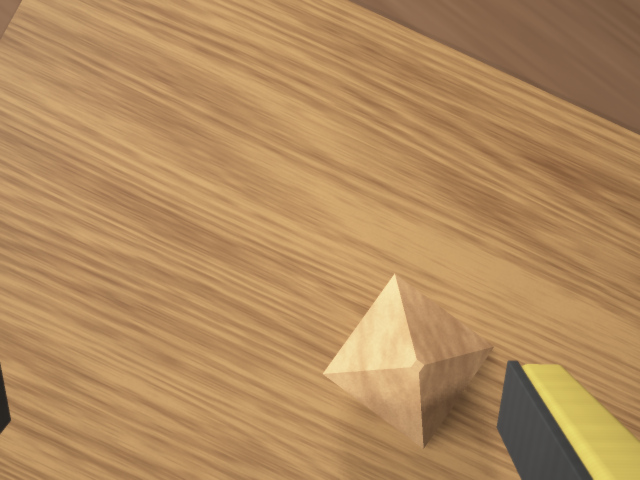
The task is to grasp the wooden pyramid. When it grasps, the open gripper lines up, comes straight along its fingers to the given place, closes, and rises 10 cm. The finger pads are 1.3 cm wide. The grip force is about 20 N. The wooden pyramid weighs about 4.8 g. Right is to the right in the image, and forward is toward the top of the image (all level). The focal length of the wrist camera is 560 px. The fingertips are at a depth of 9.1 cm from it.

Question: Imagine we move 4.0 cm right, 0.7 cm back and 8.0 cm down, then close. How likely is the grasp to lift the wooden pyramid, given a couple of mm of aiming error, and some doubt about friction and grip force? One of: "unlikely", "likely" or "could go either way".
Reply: unlikely
